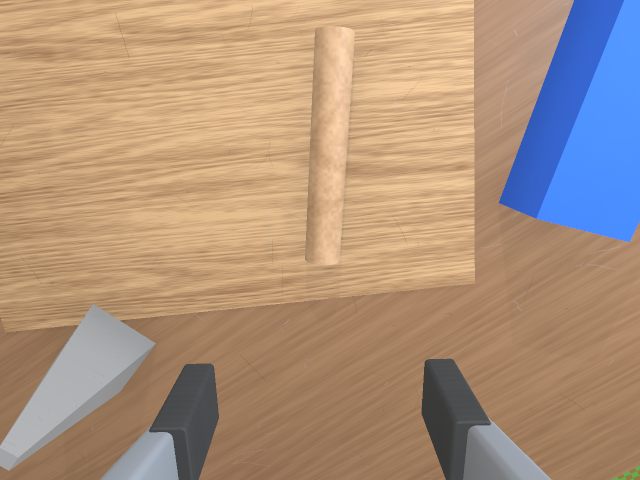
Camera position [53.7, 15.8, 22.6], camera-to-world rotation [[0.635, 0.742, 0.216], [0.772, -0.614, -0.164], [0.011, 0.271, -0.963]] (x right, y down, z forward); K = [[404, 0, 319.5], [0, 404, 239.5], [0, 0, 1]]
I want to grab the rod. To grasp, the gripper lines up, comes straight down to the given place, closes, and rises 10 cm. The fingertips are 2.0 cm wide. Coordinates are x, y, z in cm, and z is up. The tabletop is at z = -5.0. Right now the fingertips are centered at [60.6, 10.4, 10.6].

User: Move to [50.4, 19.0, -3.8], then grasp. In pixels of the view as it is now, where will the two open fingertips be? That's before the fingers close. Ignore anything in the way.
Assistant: [261, 47] and [379, 45]

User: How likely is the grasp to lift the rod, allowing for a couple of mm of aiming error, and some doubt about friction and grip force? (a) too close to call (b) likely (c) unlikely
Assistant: b
